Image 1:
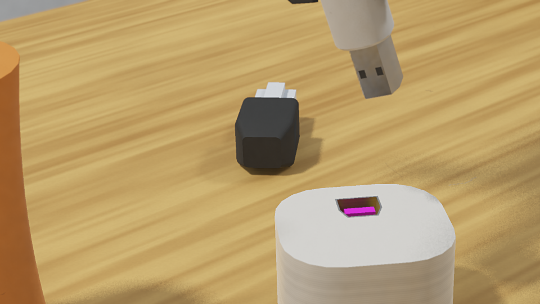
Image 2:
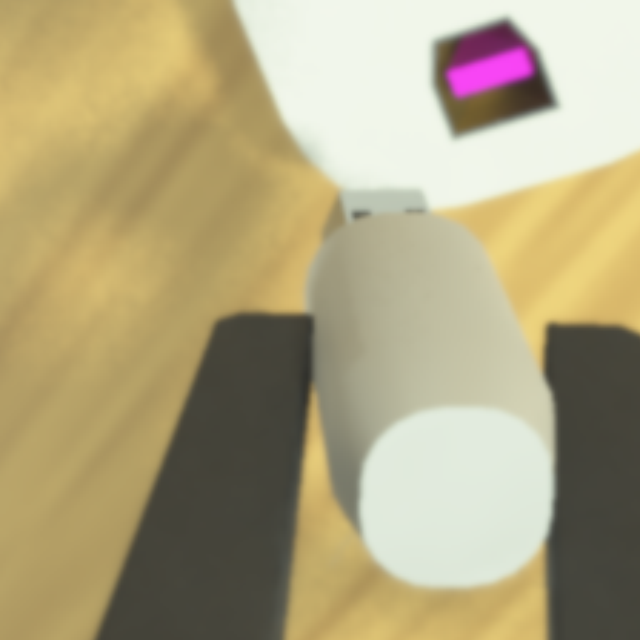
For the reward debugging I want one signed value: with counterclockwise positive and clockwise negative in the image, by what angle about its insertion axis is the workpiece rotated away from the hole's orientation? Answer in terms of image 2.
-21.7°
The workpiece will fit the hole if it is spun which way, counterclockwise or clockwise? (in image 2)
counterclockwise
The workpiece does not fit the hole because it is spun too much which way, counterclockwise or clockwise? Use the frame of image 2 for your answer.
clockwise
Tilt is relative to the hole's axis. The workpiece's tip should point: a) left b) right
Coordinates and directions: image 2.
b
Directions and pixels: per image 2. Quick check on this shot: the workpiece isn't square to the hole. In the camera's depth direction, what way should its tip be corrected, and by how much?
Toward the camera, 10.7°
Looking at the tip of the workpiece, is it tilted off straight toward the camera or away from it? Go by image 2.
Away
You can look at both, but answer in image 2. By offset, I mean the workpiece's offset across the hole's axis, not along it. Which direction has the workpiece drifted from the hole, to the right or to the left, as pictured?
It has drifted to the left.
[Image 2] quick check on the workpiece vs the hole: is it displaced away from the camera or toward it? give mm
away from the camera, 3.5 mm
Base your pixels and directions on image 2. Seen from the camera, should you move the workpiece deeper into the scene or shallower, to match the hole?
Shallower
